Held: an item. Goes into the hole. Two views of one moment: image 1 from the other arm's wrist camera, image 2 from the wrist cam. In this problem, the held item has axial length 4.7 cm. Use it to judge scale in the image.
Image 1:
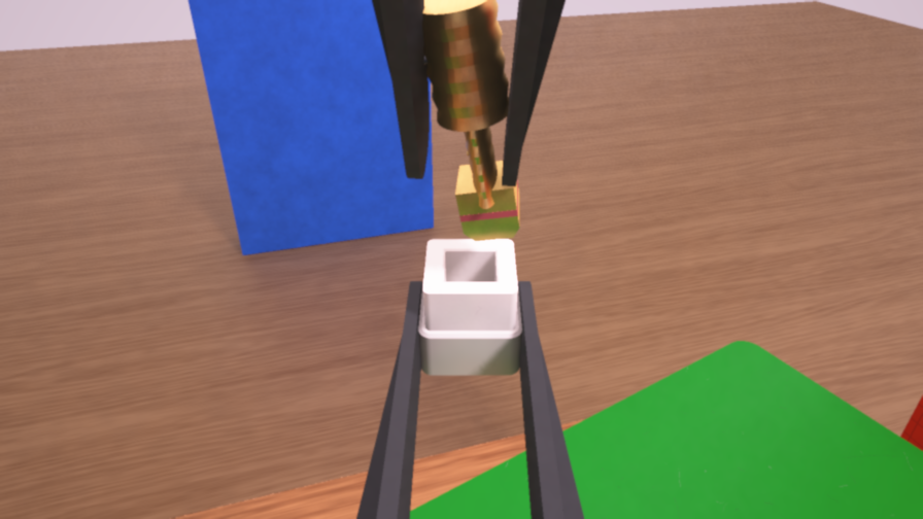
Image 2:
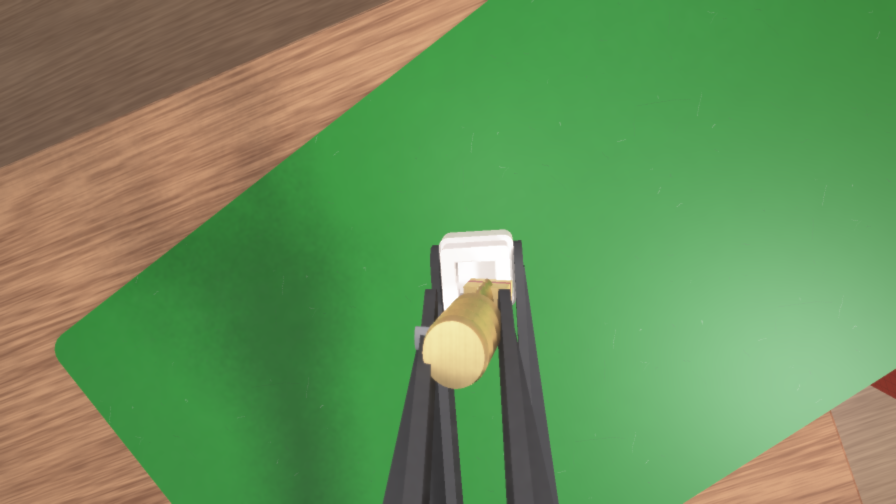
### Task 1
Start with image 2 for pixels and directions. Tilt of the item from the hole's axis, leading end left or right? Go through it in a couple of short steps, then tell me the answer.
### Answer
Leading end at (493, 296)
30 mm back along its center line: (470, 329)
If it were straight, that would be at (492, 327)
The difference has a component of 21.5 px left
At about 4.32 px/mm, that's 21.5 / 4.32 = 5.0 mm
Its rear end leans asin(5.0 / 30) = 10° that way, so its leading end points right
Answer: Right
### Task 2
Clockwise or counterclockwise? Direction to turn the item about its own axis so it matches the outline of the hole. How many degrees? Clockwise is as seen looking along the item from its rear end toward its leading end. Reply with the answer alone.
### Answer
4° counterclockwise
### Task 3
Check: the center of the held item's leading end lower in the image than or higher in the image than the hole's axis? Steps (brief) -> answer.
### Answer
Leading end at (493, 296), hole at (476, 281)
Gap along the axis ≈ 11.0 mm
Pushed straight in, it lands at (494, 286)
Its miss has a component of 5.4 px down in the image
Scale that way ≈ 3.3 px/mm
Offset = 5.4 / 3.3 = 1.6 mm
Answer: Lower
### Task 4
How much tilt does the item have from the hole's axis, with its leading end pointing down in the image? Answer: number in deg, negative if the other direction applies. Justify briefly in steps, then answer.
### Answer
Leading end at (493, 296)
30 mm back along its center line: (470, 329)
If it were straight, that would be at (492, 327)
The difference has a component of 2.7 px down in the image
At about 4.16 px/mm, that's 2.7 / 4.16 = 0.6 mm
Its rear end leans asin(0.6 / 30) = 1° that way, so its leading end points up in the image
Answer: -1
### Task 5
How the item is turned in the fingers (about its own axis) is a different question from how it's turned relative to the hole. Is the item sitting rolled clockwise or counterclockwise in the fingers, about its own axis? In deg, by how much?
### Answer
0°
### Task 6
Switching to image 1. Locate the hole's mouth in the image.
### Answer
(470, 264)
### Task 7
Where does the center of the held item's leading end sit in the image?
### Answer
(494, 228)
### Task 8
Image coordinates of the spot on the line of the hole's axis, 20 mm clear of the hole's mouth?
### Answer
(470, 187)
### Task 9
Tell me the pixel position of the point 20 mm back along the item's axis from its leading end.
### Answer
(479, 144)
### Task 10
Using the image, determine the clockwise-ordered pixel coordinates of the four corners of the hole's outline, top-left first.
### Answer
(445, 249), (495, 249), (497, 281), (443, 281)
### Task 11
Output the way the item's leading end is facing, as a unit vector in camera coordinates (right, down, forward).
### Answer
[0.17, 0.79, 0.60]
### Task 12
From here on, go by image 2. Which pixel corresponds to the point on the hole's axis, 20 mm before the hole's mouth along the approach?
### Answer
(473, 297)
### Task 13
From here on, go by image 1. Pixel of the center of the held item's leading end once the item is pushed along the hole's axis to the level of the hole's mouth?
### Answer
(493, 270)
